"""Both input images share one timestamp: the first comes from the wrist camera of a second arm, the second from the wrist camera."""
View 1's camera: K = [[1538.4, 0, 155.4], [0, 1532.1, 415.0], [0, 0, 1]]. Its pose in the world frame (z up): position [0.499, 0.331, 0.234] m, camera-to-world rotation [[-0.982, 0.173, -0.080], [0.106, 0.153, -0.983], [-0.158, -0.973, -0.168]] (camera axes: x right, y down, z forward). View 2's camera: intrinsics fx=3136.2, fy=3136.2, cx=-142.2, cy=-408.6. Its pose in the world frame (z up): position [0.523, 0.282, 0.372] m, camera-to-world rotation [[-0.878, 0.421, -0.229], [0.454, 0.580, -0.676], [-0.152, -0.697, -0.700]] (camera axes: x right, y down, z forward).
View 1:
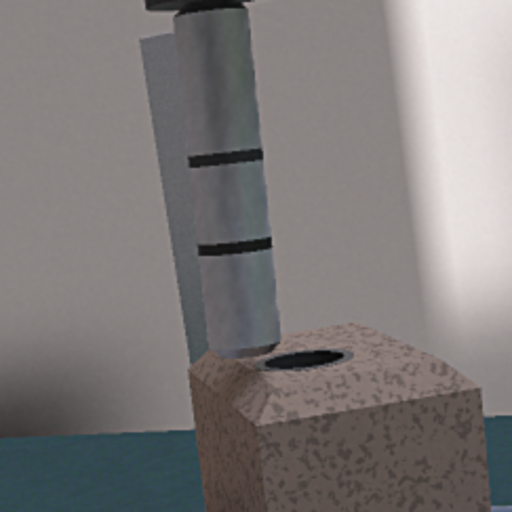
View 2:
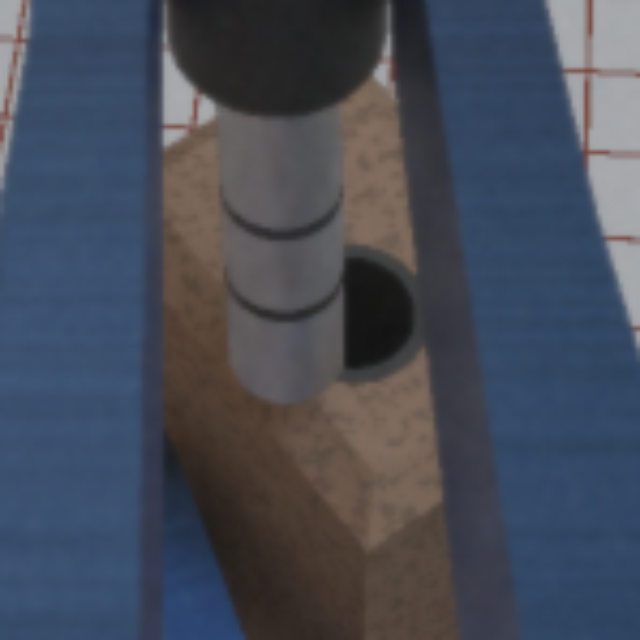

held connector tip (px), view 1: [246, 354]
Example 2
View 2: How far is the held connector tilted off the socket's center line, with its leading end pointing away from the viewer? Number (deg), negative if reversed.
-3.4
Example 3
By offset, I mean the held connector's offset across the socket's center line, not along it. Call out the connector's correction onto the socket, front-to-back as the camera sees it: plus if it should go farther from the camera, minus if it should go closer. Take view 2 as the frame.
+4.1 mm
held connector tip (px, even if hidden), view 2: [286, 362]
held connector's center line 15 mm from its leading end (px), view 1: [228, 181]
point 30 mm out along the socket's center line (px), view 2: [357, 8]
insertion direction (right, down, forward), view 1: [0.13, 0.97, 0.22]
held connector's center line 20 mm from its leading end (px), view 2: [280, 149]
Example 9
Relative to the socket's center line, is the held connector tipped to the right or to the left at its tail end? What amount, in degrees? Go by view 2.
left, 0.8°
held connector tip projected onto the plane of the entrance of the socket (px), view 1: [248, 371]
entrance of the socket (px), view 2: [351, 312]
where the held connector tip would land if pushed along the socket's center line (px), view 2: [286, 375]
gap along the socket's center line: 1.6 mm
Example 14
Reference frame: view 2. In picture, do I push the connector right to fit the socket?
Yes
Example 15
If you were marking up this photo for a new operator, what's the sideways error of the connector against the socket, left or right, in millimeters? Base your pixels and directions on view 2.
Left, 3.6 mm
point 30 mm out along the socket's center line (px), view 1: [265, 13]
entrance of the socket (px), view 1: [304, 360]
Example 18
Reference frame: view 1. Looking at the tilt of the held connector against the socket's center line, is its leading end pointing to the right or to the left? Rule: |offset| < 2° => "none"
none
